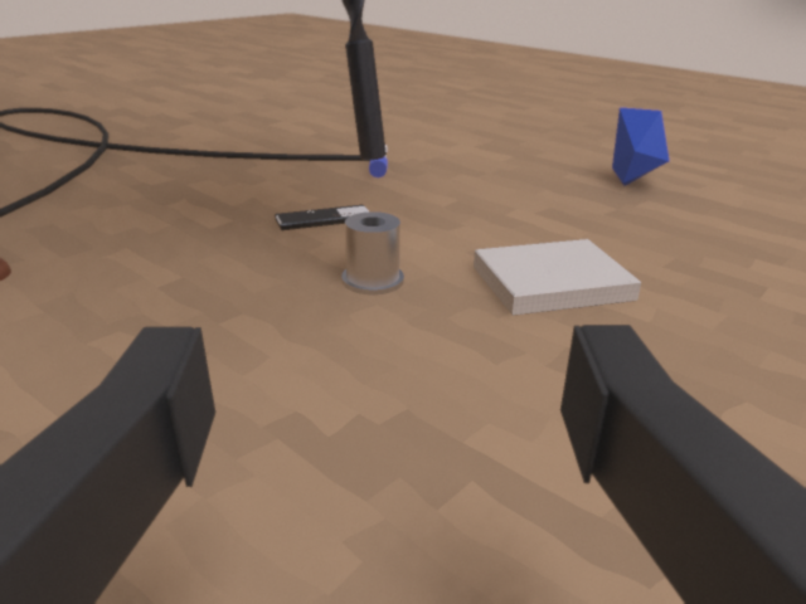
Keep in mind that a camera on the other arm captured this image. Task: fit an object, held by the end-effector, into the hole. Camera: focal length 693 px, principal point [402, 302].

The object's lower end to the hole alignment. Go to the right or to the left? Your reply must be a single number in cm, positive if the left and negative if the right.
+0.03
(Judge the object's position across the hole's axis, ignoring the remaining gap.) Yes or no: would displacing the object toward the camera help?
No
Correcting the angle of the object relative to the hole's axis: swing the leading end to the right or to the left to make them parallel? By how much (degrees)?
Left, 7°
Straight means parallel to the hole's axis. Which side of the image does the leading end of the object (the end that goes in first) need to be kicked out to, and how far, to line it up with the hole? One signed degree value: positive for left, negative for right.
7°
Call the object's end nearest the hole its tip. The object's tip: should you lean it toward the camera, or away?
away
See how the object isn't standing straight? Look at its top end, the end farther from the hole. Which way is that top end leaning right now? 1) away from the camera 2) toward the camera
1
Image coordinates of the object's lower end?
[373, 158]
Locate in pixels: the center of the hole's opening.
[372, 221]
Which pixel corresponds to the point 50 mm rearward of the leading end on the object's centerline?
[355, 17]
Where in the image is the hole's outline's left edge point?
[359, 221]
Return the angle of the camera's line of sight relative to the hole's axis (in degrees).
68°
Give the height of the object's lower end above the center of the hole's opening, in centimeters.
2.88 cm
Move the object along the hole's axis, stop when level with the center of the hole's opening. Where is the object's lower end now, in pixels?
[373, 228]
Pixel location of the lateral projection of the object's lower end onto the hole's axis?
[372, 153]
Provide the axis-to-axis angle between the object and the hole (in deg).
10°
